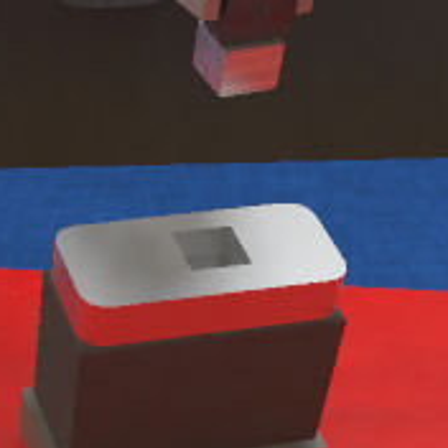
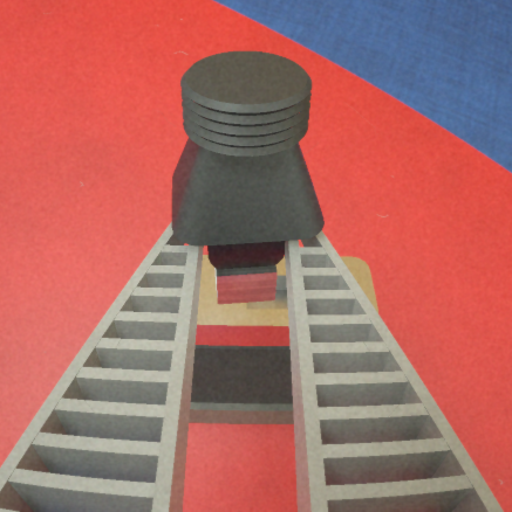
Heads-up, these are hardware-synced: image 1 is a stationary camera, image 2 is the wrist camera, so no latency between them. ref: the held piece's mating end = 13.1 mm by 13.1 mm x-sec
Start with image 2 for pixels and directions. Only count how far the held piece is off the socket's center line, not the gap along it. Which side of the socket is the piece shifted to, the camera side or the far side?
The camera side, 20.8 mm.

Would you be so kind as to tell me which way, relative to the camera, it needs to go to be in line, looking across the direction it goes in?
Away from the camera

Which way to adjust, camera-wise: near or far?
Far.

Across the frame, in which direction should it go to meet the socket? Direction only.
right

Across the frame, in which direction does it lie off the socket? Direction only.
left

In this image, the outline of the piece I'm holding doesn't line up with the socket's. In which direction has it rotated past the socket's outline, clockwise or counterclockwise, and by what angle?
Counterclockwise, 6.2°.

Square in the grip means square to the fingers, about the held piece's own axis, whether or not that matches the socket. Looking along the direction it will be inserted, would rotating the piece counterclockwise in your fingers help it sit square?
No

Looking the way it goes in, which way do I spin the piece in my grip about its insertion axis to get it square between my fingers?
Clockwise
